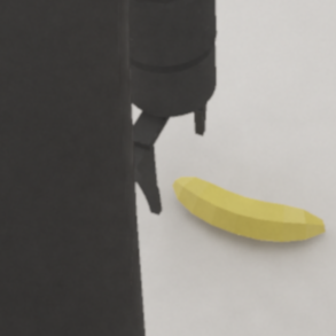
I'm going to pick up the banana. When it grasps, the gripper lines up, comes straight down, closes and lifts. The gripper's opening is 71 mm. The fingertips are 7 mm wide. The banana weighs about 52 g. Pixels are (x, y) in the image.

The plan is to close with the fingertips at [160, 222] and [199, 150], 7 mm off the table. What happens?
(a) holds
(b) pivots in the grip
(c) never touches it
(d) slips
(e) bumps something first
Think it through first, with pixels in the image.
Way in: clear.
The fingers overlap it by 10 mm from their tips.
They meet a corner or a slope.
That's too steep for friction to hold.
Answer: d
